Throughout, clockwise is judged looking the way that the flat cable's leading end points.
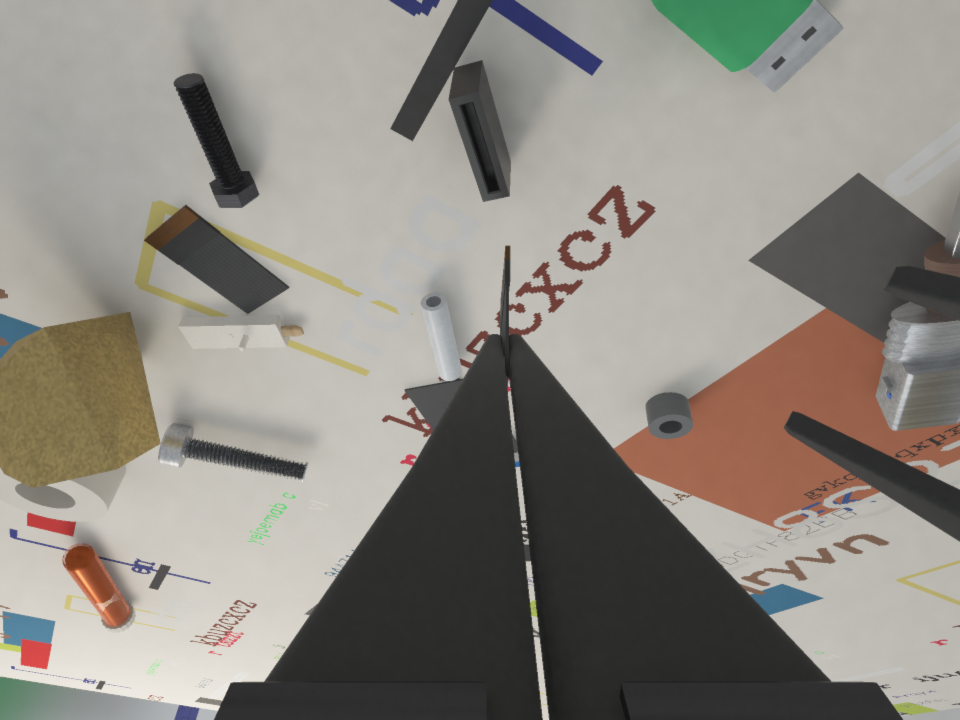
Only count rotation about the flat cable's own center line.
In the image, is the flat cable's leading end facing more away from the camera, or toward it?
Away
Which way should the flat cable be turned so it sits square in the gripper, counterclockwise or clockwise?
Counterclockwise
